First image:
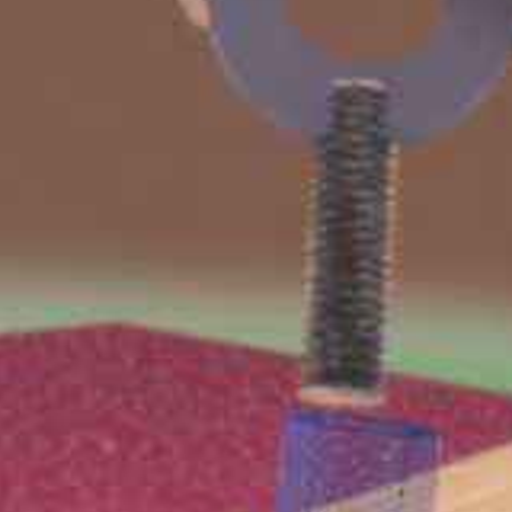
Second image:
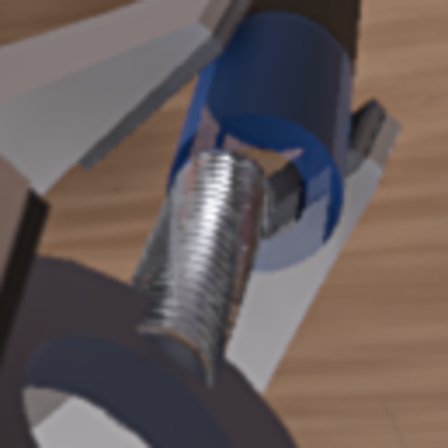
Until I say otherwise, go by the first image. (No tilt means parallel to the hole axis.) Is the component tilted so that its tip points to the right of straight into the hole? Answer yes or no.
yes

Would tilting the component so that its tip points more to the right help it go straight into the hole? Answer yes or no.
no

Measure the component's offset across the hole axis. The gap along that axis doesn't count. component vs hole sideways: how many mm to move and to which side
2 mm, right

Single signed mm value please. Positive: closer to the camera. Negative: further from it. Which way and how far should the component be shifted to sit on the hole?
-1

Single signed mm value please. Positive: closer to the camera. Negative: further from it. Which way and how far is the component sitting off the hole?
1

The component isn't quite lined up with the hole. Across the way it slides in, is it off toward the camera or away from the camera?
toward
